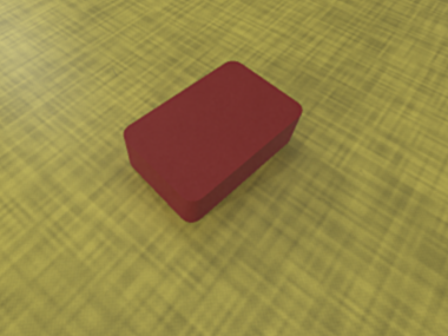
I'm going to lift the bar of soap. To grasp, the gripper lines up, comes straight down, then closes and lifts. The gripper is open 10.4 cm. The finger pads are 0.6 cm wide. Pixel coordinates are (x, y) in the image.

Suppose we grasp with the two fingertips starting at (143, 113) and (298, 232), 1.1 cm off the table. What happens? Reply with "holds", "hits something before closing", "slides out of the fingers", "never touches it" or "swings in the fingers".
holds
